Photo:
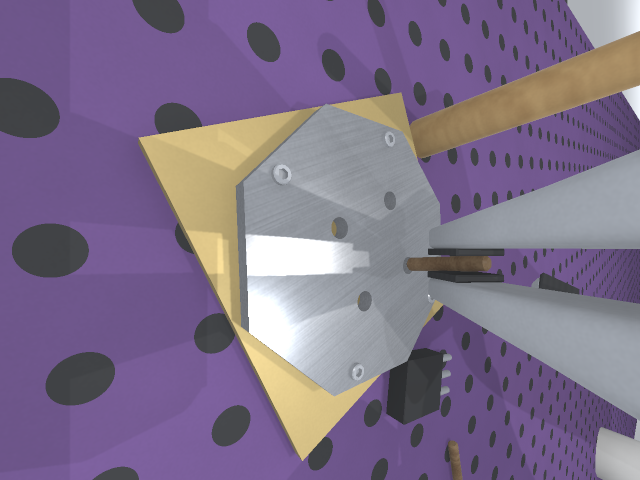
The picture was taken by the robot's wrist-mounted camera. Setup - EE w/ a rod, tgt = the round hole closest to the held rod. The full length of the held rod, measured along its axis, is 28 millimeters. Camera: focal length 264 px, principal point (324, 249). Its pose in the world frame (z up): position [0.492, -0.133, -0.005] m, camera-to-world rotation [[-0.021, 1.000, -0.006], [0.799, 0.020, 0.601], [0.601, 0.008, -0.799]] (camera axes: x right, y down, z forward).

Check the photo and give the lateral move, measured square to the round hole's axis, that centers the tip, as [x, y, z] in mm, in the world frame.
[0.6, 2.0, 0.0]
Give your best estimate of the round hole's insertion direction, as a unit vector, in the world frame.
[0.00, 0.00, -1.00]
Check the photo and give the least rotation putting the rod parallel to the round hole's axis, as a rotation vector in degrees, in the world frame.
[0, 4, 0]
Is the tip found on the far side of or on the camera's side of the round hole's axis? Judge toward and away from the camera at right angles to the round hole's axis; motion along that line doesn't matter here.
Camera's side
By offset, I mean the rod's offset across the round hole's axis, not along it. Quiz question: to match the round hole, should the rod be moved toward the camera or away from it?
Away from it
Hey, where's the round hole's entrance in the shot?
(408, 265)
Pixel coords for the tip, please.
(409, 264)
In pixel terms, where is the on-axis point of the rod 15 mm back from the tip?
(447, 263)
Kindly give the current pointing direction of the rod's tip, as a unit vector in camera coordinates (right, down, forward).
[-0.60, 0.05, 0.80]
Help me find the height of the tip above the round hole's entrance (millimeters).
1.8
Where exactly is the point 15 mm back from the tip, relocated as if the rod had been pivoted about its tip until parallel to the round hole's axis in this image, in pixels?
(447, 266)
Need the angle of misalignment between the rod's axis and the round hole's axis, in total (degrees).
3.6
